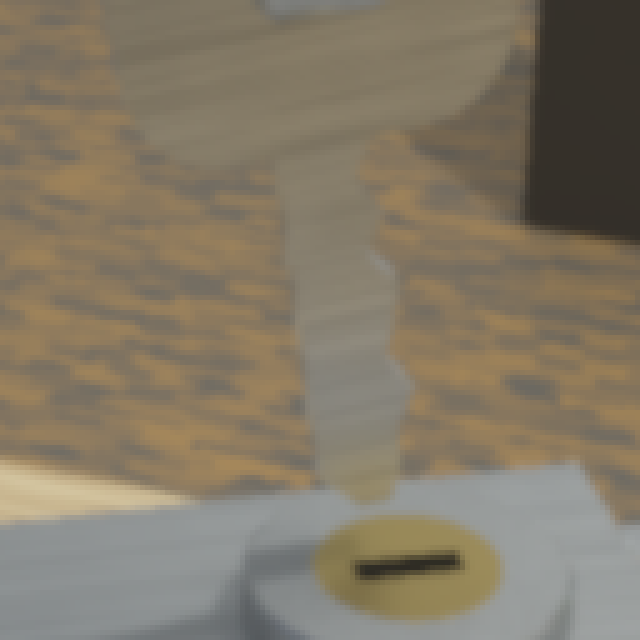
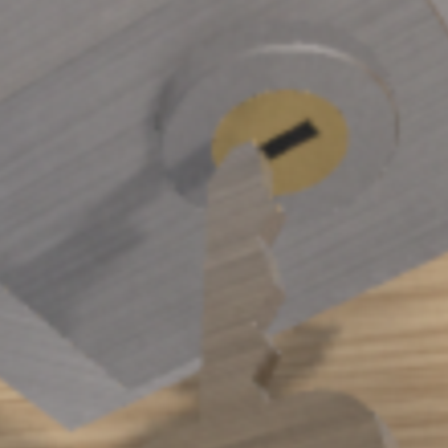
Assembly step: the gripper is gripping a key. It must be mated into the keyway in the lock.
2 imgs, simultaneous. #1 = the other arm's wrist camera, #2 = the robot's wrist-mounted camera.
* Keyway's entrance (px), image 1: (407, 566)
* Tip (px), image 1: (372, 494)
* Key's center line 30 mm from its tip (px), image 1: (325, 122)
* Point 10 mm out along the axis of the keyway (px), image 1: (414, 444)
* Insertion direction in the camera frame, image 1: [-0.02, 0.86, 0.50]
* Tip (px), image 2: (248, 150)
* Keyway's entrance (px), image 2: (280, 144)
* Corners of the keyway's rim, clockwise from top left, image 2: (240, 154), (308, 118), (321, 133), (253, 169)
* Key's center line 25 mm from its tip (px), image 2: (244, 378)
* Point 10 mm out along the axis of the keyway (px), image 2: (293, 216)
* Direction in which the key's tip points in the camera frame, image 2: [0.01, -0.81, 0.59]
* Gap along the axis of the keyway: 0.4 cm
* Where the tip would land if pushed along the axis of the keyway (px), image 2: (244, 125)
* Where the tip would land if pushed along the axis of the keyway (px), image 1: (370, 537)
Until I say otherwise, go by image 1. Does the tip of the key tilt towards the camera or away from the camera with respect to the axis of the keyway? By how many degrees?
Away, 4°
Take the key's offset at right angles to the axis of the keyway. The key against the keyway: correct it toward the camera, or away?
toward the camera
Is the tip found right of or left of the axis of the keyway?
Left
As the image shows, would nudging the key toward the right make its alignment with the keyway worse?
No
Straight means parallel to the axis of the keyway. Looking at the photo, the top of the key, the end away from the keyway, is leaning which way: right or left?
left
